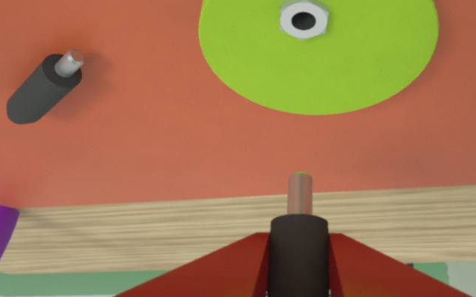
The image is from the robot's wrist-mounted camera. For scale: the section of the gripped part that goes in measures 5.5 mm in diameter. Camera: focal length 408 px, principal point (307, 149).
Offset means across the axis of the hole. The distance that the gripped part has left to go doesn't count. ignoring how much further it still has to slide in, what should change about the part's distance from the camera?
make it closer

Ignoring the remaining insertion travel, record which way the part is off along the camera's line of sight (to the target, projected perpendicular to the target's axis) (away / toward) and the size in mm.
Away, 9 mm
